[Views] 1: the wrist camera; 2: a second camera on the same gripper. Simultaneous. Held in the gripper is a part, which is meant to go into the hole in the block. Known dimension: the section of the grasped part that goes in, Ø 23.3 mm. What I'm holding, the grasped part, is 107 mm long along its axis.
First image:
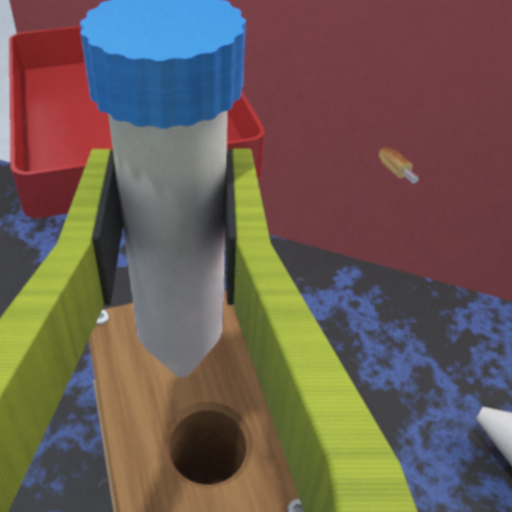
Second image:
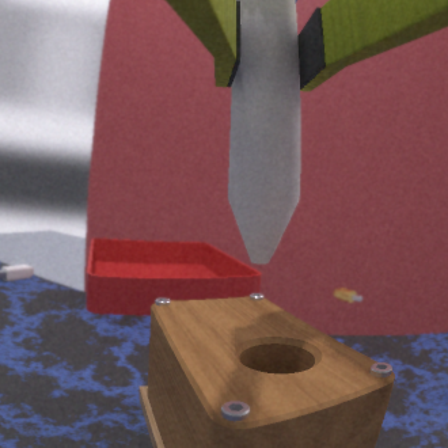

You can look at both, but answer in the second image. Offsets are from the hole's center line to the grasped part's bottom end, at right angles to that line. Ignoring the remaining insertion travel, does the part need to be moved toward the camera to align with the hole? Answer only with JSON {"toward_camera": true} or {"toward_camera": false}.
{"toward_camera": true}
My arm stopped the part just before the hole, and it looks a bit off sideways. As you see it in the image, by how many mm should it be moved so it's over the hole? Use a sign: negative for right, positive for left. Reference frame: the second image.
-9 mm
